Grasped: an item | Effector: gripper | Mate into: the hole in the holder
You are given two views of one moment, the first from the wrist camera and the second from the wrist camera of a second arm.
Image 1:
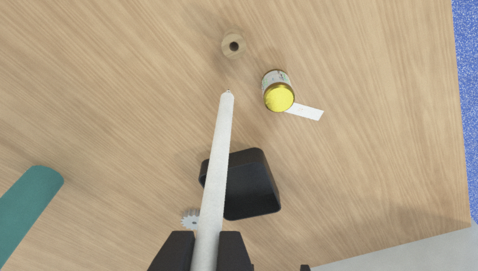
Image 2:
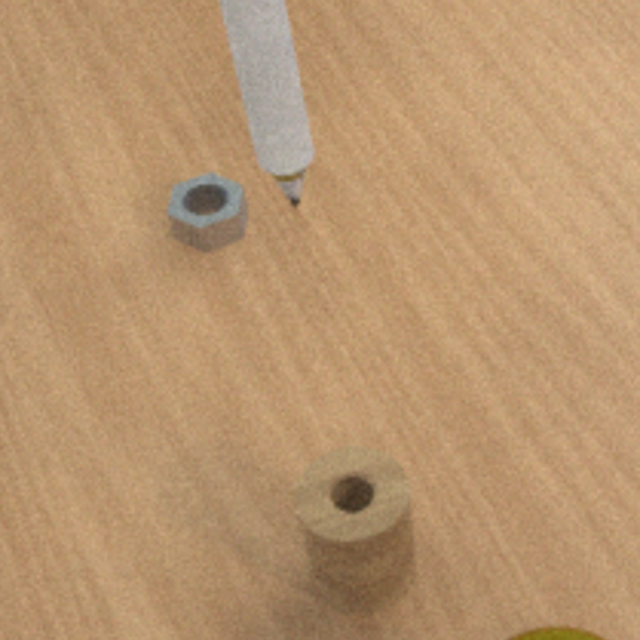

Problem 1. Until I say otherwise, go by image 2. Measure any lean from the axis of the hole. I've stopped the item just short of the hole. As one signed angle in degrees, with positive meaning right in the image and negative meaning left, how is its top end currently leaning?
-2°

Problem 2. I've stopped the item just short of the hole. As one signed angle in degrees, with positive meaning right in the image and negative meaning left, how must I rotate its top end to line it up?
2°

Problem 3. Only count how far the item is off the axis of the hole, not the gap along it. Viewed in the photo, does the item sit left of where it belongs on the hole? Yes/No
Yes

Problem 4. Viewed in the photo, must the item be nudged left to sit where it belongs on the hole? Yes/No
No

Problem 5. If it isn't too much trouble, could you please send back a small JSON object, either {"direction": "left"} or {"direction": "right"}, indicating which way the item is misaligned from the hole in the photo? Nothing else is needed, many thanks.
{"direction": "left"}
